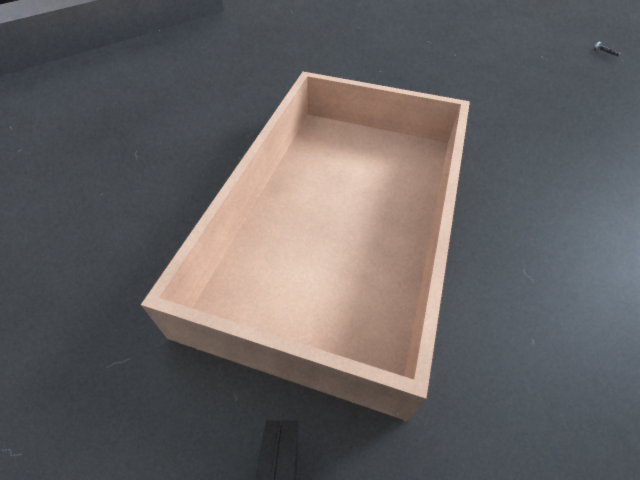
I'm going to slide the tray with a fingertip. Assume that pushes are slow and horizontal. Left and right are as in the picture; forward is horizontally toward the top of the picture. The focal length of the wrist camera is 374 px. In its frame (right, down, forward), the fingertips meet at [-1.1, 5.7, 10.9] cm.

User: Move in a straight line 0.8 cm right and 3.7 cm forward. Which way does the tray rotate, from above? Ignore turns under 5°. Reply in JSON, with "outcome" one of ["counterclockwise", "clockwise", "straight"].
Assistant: {"outcome": "straight"}
